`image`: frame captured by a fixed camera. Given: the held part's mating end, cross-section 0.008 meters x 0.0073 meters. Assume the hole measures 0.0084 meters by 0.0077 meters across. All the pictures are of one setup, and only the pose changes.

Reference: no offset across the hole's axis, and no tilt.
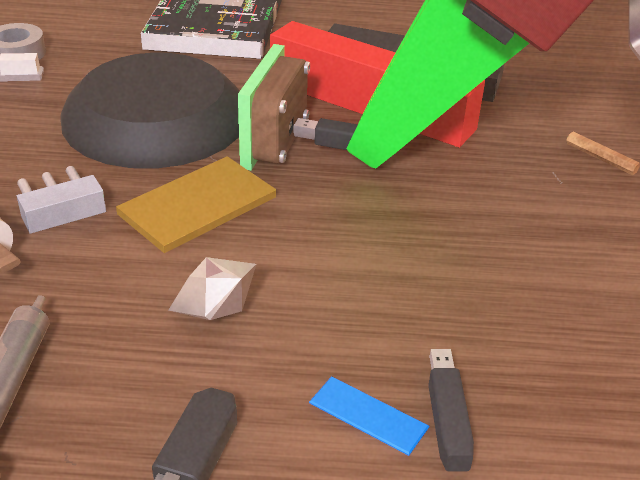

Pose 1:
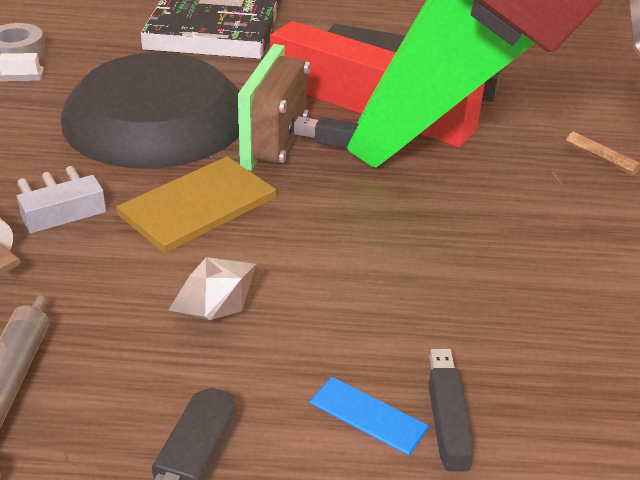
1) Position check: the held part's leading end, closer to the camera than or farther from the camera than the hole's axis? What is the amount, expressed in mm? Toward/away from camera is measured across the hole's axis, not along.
farther, 2 mm
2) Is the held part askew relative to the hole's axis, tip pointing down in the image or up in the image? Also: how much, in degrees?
0°
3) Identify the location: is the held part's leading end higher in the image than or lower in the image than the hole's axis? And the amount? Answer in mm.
higher, 1 mm
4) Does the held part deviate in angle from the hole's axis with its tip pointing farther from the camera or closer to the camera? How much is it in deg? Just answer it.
0°
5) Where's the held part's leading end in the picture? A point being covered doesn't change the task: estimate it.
[295, 125]
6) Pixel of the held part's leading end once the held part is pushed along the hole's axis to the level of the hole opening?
[292, 125]

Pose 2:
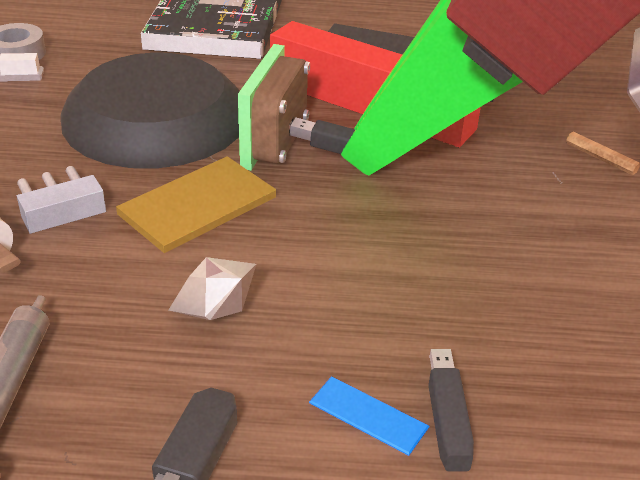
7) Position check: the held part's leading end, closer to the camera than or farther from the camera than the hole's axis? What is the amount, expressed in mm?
0 mm
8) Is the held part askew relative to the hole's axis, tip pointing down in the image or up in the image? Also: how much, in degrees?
up, 5°
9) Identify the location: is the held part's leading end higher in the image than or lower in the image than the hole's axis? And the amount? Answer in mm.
0 mm
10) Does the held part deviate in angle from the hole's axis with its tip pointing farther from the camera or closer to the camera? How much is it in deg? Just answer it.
closer, 1°
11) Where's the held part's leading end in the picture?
[292, 126]
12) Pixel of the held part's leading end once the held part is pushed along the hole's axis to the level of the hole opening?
[291, 126]

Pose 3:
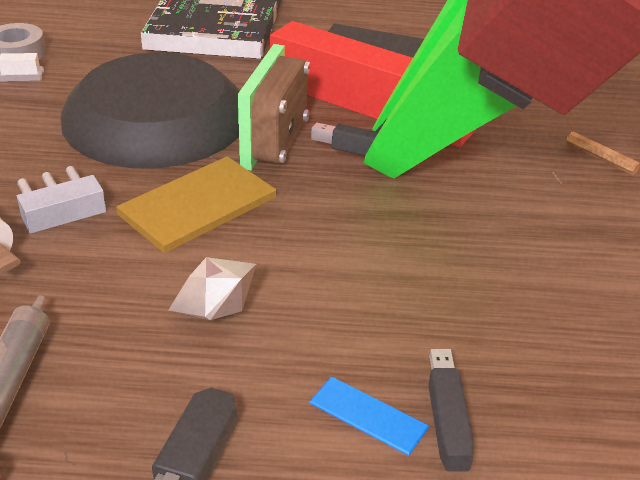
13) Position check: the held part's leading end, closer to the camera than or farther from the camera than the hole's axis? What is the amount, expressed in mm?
farther, 1 mm
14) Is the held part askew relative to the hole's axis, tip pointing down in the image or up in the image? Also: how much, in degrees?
up, 2°
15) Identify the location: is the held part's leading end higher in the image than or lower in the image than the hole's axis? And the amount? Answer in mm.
0 mm
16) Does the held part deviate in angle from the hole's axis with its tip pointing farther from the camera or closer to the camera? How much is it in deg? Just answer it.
farther, 3°
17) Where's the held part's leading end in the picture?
[313, 131]
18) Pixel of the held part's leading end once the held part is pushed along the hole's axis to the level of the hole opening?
[291, 127]

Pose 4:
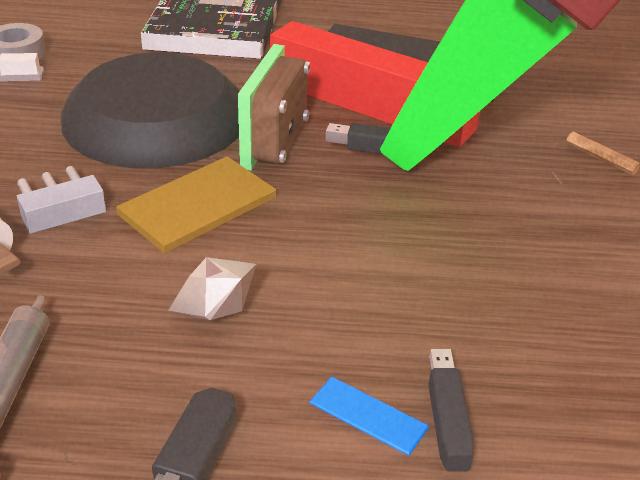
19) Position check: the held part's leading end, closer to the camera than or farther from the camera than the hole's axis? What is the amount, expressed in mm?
farther, 2 mm
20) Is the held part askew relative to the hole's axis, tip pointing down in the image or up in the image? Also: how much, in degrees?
down, 2°
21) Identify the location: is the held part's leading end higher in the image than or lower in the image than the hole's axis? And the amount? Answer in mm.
0 mm
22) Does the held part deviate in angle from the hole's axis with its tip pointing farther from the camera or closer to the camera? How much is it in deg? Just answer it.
closer, 2°
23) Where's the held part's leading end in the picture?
[327, 132]
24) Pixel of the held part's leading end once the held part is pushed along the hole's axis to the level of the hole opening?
[292, 126]

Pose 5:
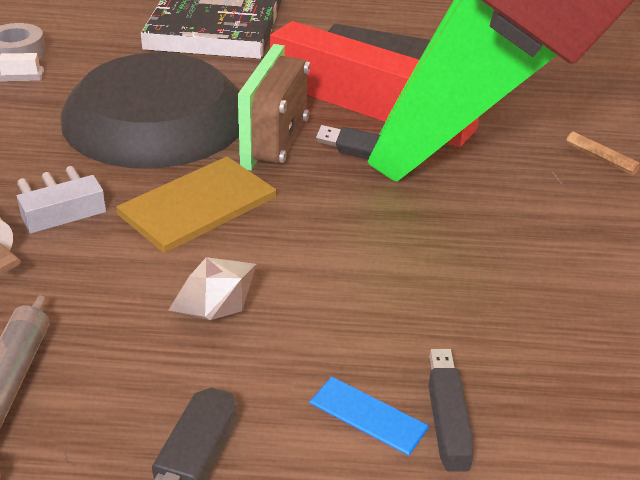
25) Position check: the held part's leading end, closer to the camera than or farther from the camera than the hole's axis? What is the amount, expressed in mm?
farther, 4 mm
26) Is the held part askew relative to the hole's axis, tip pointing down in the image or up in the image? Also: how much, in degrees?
up, 3°
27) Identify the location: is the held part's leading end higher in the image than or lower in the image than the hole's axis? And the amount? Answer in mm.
lower, 2 mm
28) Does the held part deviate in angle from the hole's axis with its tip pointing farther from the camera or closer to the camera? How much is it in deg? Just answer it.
farther, 7°
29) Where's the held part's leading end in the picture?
[319, 134]
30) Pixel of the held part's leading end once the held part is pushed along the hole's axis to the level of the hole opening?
[292, 130]

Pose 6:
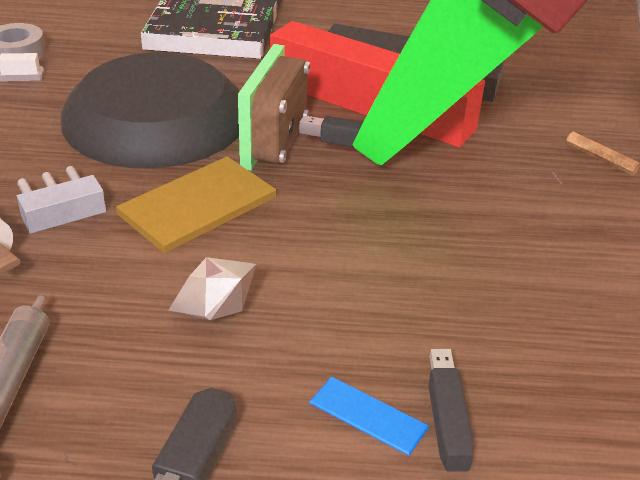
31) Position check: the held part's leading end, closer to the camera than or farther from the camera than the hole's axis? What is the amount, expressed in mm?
closer, 1 mm
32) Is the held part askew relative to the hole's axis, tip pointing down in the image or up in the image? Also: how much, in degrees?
0°
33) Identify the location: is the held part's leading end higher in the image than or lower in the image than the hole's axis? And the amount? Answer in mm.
higher, 2 mm
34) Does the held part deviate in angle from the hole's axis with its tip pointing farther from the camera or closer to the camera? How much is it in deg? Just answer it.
0°
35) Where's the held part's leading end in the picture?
[301, 124]
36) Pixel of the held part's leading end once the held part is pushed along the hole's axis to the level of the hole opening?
[291, 123]
